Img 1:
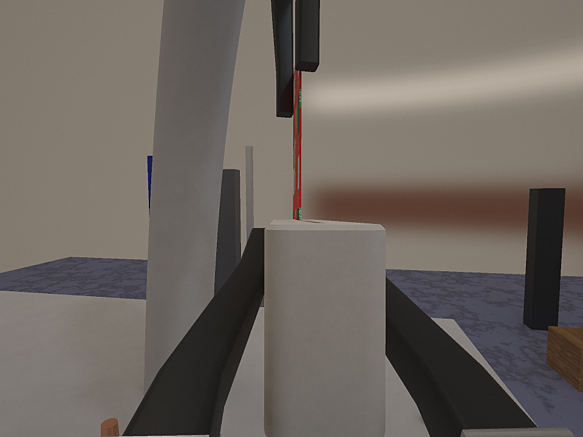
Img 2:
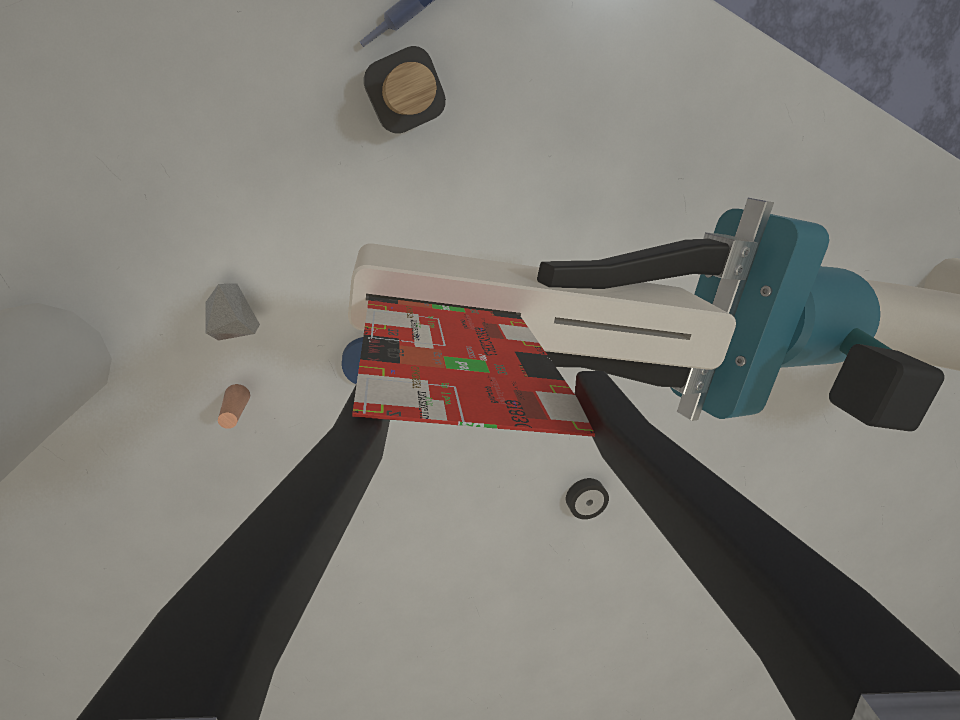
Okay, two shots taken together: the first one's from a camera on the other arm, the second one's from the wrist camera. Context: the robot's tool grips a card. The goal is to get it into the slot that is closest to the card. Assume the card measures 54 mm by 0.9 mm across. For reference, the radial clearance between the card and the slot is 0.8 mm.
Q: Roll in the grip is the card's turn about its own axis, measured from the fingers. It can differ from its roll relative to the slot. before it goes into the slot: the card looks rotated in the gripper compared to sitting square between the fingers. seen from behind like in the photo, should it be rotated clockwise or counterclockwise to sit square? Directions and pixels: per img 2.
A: counterclockwise
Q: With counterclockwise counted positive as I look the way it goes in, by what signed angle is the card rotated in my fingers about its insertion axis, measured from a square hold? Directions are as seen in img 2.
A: -9°
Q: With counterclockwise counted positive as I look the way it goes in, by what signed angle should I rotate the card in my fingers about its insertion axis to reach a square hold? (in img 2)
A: 9°
